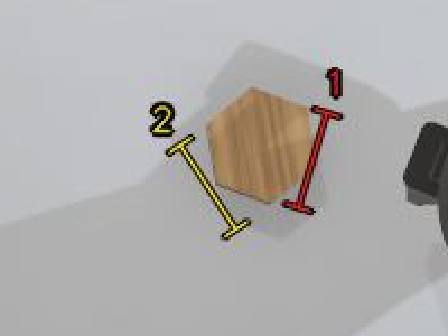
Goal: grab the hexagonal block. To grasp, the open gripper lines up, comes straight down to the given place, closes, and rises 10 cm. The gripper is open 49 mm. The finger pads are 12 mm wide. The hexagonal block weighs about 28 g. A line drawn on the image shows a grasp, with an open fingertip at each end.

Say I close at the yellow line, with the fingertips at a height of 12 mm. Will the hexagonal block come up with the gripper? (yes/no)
no
